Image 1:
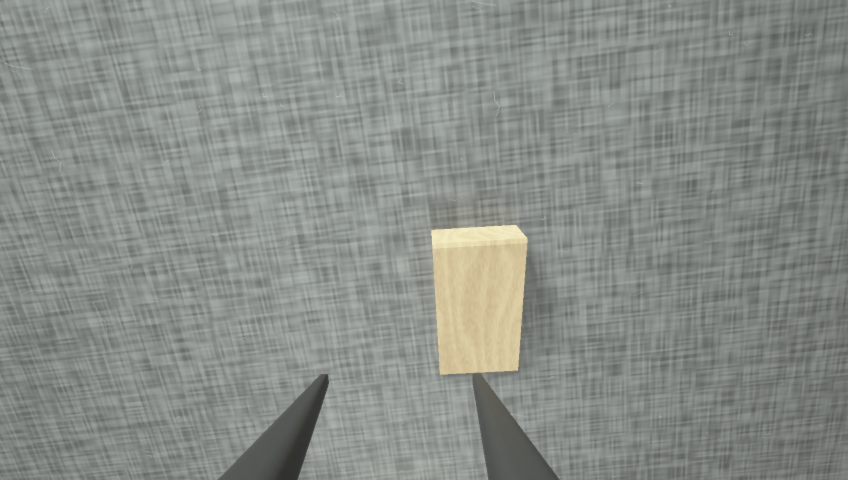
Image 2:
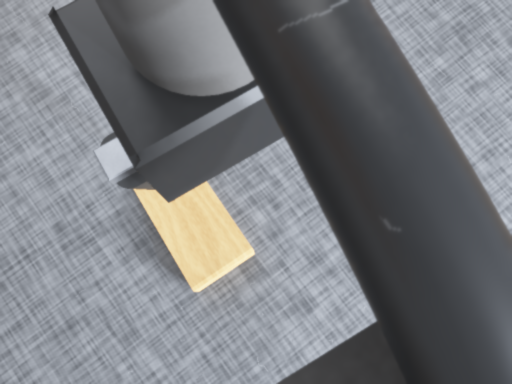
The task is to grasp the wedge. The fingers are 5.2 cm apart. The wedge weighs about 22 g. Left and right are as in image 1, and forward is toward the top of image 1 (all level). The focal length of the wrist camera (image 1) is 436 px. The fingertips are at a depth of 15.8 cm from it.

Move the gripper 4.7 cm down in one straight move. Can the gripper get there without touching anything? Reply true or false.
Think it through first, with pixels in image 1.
Path of the gripper's tip: [400, 378] to [406, 321]
Height above the table: 5.2 cm to 0.5 cm
After 4.1 cm, a finger hits the wedge at [464, 322].
Answer: false
